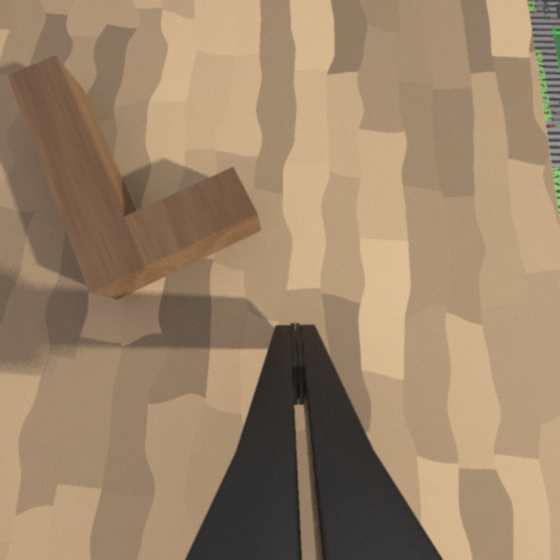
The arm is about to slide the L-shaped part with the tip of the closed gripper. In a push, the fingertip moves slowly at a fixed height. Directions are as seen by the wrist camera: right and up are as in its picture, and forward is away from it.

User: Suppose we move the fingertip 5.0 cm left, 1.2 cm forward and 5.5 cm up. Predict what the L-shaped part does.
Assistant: It slides, and turns counterclockwise by about 10° (seen from above).

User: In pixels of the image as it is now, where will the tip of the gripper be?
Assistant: (169, 197)
